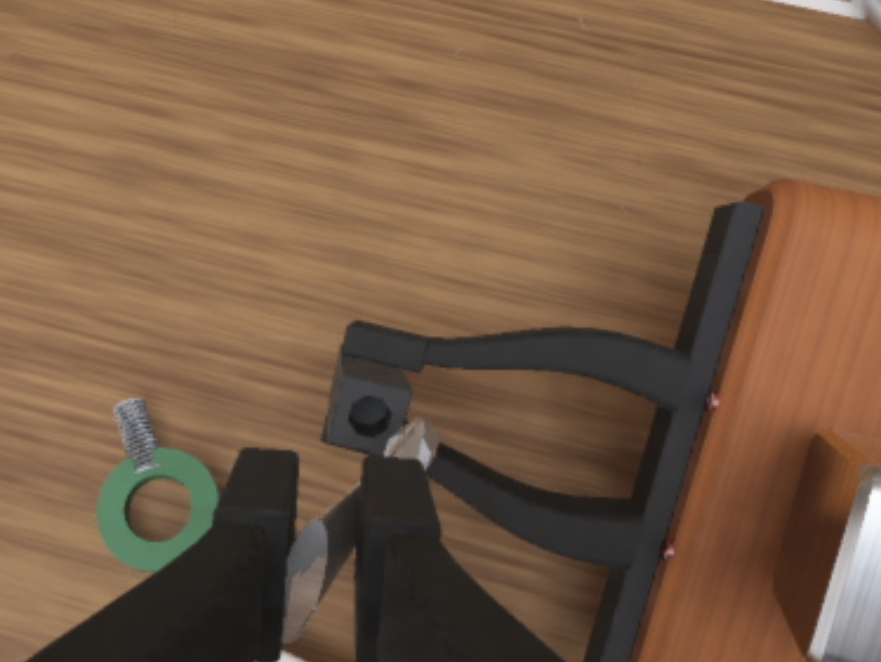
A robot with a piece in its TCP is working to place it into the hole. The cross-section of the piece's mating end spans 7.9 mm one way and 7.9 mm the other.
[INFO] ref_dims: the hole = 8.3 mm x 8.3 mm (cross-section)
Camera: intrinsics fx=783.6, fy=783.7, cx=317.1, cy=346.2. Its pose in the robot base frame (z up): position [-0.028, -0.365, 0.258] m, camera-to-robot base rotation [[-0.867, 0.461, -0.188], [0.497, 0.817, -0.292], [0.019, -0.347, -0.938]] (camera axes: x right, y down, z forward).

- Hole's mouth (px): (369, 416)
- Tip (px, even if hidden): (418, 440)
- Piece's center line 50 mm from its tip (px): (364, 505)
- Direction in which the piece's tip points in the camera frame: [0.27, -0.06, 0.96]
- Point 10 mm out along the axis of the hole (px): (372, 428)
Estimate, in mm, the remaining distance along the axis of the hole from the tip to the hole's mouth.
Hard to tell from nearly end-on: probably 0 to 9 mm. A look from the side would settle it.
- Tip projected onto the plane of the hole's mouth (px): (416, 436)
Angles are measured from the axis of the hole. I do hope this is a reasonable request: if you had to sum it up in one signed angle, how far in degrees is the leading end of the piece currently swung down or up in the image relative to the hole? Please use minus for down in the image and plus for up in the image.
-4°
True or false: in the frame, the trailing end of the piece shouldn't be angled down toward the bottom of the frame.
False
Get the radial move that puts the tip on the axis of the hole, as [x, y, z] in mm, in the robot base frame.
[6.5, -7.9, 1.5]
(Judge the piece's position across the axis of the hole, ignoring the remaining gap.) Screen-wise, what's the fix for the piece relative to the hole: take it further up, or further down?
Take it further up on the screen.
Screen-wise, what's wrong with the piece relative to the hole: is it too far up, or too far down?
It's too far down on the screen.
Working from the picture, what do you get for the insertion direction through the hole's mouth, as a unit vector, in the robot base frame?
[-0.27, -0.39, -0.88]
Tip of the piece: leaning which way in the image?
Right
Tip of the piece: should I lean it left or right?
Left.
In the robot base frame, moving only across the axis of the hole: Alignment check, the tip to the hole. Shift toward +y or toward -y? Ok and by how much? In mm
-y, 7.9 mm
